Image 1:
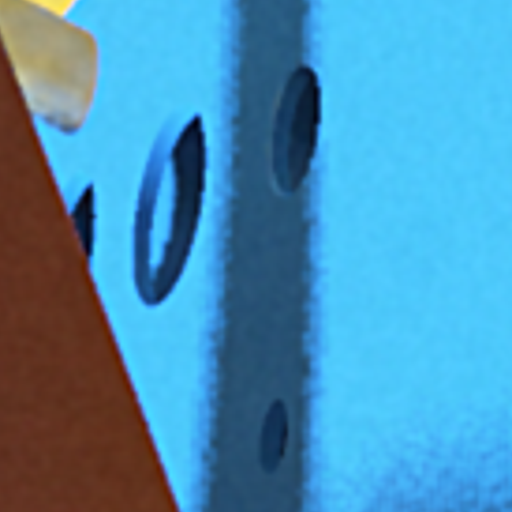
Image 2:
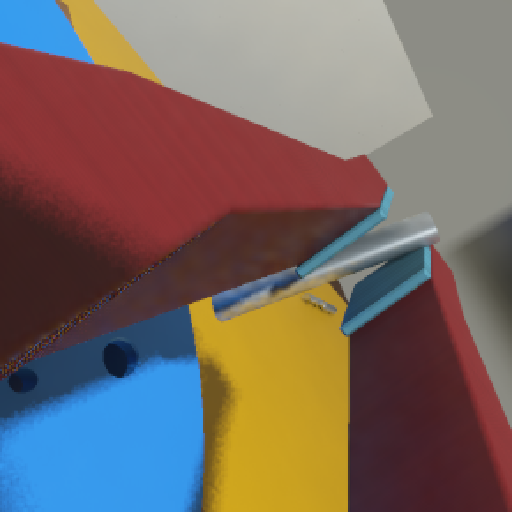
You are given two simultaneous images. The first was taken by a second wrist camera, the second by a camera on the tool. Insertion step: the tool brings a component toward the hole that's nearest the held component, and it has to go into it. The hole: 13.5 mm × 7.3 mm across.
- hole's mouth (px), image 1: [293, 126]
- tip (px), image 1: [78, 82]
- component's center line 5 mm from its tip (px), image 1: [30, 57]
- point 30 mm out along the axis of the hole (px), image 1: [21, 2]
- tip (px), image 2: [220, 303]
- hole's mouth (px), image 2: [122, 357]
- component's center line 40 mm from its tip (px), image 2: [415, 232]
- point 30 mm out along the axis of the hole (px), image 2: [269, 303]
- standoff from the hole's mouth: 22 mm
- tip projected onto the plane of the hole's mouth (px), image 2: [111, 343]
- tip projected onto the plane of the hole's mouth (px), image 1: [271, 166]
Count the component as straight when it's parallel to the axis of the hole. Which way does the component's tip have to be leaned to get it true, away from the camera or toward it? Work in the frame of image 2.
Away
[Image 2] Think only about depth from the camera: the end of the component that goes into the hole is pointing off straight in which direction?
Toward the camera
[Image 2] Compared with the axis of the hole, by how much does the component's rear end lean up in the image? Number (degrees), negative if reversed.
0.0
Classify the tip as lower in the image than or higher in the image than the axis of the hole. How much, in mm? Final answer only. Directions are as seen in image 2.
higher, 3 mm
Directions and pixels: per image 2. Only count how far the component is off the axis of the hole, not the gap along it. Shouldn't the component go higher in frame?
No
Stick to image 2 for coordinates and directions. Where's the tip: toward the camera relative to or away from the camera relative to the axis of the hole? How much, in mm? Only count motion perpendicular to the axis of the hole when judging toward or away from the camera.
toward, 3 mm
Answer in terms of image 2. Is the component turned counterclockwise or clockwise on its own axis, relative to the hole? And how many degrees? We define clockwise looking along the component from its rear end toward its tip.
counterclockwise, 16.6 degrees
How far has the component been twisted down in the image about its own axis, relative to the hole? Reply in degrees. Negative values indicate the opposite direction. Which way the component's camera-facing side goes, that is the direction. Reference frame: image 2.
+16.6
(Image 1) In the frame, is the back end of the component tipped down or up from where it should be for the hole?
up
